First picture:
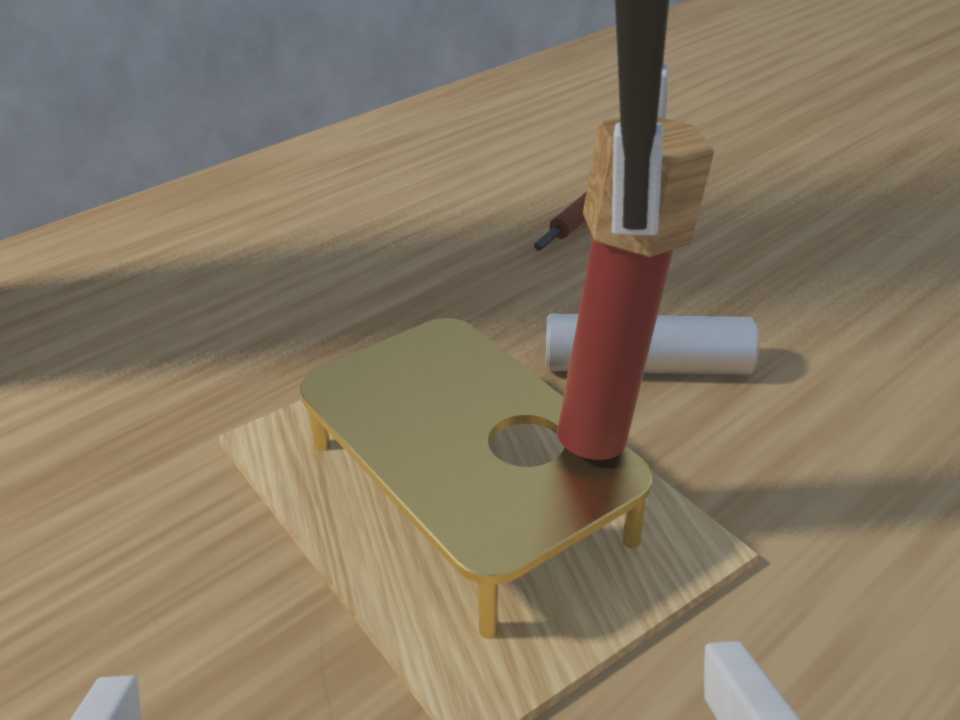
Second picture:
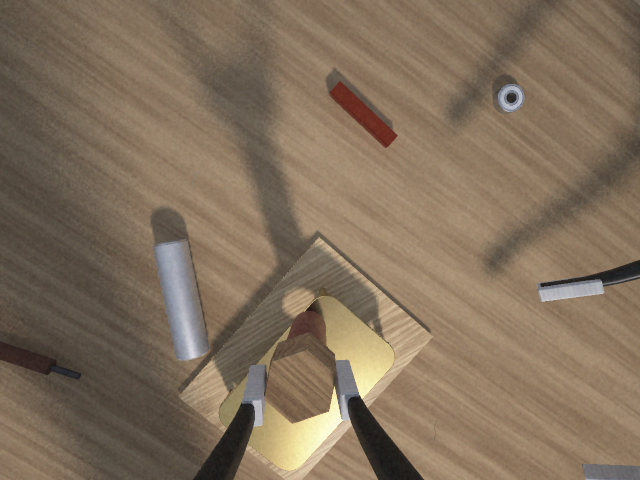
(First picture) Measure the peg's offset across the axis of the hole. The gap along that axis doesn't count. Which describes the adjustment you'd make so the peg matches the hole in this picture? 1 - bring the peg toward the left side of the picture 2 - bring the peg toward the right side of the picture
1
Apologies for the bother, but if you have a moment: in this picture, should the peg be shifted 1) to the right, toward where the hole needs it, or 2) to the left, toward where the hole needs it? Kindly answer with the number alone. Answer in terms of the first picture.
2
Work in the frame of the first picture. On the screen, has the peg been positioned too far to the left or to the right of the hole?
It has been positioned too far to the right.
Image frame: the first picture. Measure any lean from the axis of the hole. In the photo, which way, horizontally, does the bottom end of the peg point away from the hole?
Left
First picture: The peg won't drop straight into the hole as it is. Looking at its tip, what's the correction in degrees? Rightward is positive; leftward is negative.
+6.3°
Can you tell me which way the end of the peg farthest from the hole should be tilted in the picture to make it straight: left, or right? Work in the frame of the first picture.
Left
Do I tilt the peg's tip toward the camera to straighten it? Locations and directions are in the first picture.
No.
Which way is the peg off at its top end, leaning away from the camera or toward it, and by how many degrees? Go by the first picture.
Away from the camera, 2.2°
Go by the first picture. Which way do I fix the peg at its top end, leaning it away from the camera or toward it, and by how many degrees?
Toward the camera, 2.2°
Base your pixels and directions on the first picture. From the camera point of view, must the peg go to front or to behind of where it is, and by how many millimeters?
To behind, 1 mm
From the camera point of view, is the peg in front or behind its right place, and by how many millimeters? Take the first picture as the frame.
In front, 1 mm
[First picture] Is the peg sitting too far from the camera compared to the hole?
No
